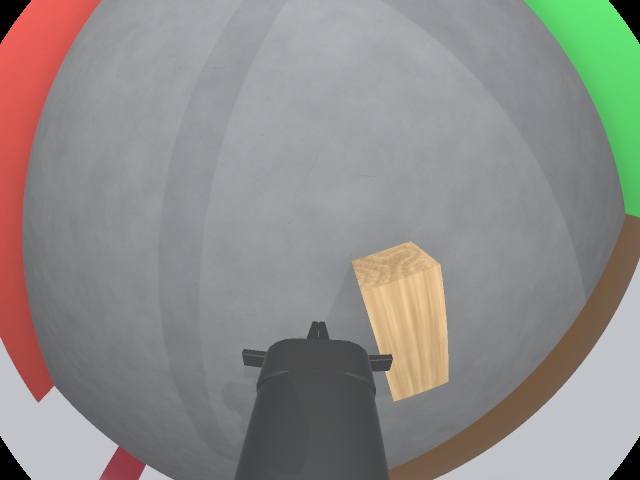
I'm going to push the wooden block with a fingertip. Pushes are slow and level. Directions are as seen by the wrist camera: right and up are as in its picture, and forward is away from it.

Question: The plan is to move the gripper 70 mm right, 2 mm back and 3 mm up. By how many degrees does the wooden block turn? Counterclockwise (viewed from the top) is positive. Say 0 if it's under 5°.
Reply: -20

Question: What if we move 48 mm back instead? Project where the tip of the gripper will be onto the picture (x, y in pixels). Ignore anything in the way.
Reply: [318, 348]

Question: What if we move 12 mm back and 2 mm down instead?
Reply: [318, 331]

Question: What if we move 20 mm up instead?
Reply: [318, 302]

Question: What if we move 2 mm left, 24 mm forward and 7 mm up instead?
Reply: [316, 308]

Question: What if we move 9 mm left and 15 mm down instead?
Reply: [308, 339]
